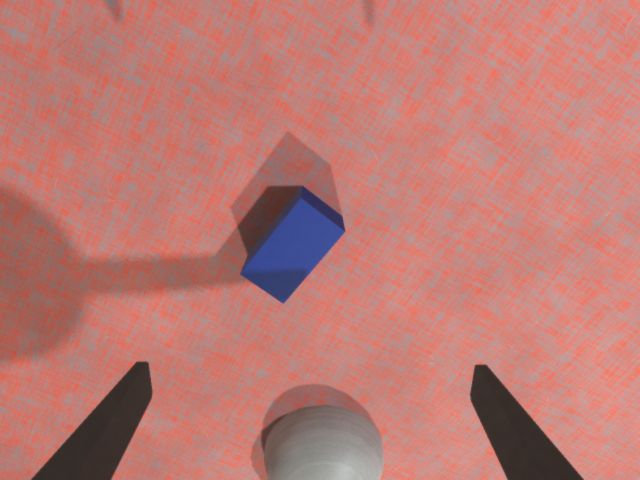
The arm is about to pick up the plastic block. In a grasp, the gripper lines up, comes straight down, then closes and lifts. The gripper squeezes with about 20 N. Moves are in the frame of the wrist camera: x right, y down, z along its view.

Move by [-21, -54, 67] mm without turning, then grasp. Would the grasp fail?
Yes

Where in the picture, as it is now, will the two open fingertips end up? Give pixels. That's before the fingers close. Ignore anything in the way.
[161, 204] and [370, 207]

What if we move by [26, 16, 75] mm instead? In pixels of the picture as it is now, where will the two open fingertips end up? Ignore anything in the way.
[272, 361] and [473, 363]

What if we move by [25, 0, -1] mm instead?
[238, 378] and [560, 380]

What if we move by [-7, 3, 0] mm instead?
[127, 386] and [449, 389]

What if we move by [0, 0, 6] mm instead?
[158, 372] and [465, 374]

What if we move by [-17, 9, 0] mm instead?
[90, 409] and [413, 412]

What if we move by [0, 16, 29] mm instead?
[182, 398] and [443, 400]
